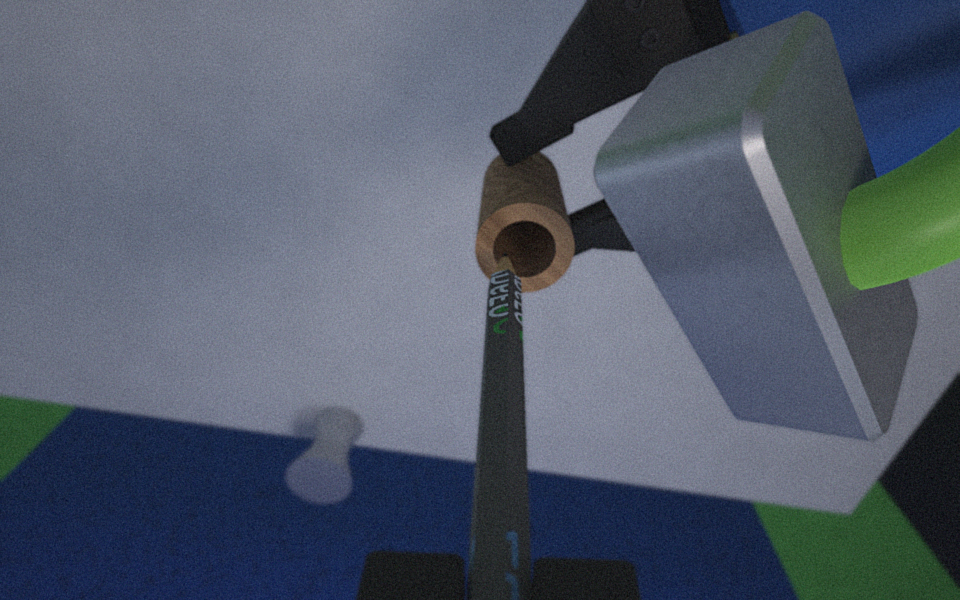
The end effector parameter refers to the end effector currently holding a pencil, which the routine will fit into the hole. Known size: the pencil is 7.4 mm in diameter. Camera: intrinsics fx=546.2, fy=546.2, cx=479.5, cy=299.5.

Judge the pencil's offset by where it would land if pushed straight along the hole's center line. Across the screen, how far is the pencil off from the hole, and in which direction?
5 mm to the left
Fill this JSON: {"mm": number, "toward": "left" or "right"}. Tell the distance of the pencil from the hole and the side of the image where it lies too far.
{"mm": 5, "toward": "left"}
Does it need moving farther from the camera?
No.
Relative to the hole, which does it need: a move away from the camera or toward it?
toward
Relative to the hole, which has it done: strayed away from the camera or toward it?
away
